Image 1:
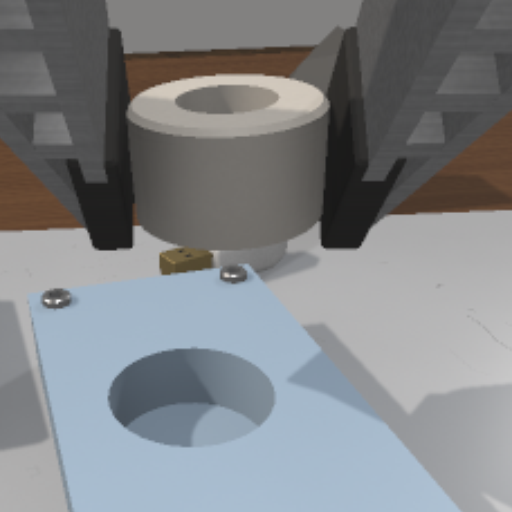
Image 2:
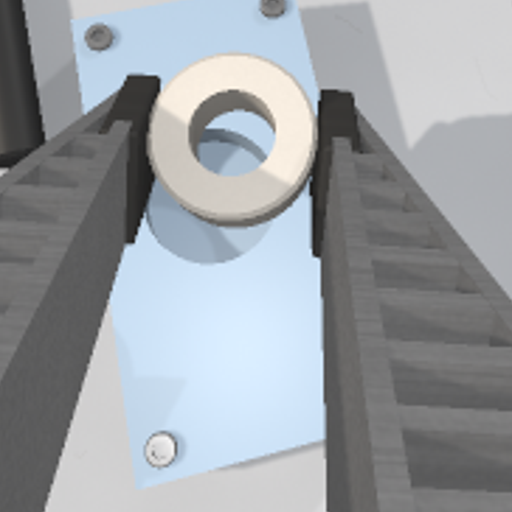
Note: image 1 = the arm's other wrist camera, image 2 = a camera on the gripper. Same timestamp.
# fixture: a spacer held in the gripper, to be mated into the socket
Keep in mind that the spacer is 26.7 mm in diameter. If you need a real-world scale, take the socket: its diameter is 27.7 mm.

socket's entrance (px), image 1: (191, 392)
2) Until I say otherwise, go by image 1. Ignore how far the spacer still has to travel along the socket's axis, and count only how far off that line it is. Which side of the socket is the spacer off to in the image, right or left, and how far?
Right, 5.4 mm
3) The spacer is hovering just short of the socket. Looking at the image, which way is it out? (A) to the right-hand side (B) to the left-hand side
A
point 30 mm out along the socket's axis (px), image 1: (190, 222)
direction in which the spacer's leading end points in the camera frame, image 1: [0.05, 0.80, 0.60]
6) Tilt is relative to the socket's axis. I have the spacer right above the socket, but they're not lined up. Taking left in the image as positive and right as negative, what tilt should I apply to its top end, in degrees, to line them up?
-3°
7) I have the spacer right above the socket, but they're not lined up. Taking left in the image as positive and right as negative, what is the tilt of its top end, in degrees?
3°
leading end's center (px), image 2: (238, 149)
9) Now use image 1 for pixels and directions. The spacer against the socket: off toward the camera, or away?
away
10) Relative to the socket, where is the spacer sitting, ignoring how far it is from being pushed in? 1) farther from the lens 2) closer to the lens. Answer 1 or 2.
1
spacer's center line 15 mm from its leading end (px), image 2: (232, 132)
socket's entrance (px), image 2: (211, 194)
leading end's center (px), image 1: (228, 208)
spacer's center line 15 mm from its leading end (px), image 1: (226, 101)
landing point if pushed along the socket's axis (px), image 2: (239, 181)
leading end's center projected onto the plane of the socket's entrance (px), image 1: (224, 381)
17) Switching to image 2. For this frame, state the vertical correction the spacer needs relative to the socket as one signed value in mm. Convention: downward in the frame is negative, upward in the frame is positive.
-2.7 mm
